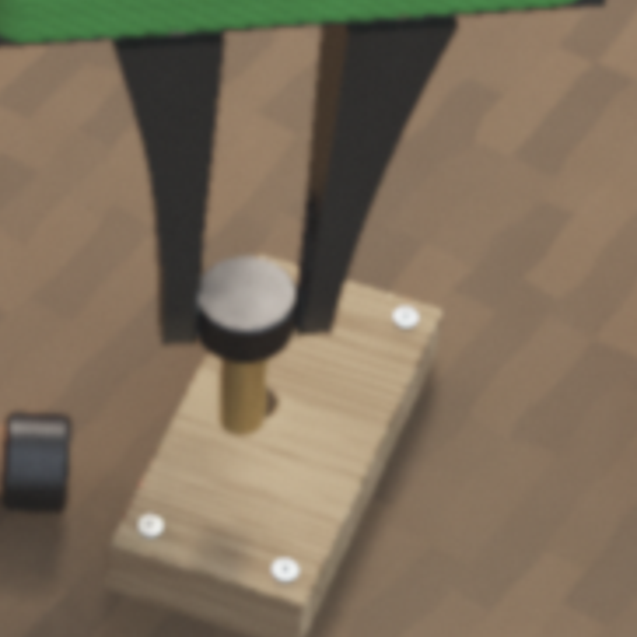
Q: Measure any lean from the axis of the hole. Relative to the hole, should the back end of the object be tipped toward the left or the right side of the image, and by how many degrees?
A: Toward the right side, 3 degrees
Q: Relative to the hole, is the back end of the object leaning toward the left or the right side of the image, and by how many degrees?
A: Toward the left side, 3 degrees
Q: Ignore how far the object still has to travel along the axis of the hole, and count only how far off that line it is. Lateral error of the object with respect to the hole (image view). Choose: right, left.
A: Left
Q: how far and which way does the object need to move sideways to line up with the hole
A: 2 mm right
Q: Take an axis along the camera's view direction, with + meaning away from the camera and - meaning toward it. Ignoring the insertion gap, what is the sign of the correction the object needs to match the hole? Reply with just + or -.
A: +
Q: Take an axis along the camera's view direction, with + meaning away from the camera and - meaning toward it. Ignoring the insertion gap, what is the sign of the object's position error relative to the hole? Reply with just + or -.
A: -
